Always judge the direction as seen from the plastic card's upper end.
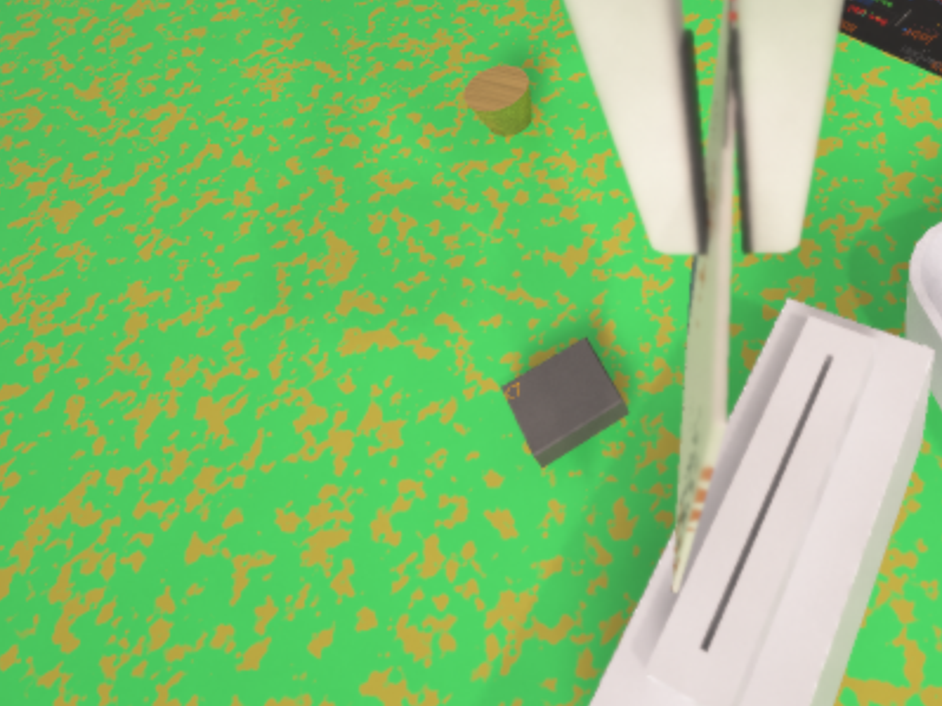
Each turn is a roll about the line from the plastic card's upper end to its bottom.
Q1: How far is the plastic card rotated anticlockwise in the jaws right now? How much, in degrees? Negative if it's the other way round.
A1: 0
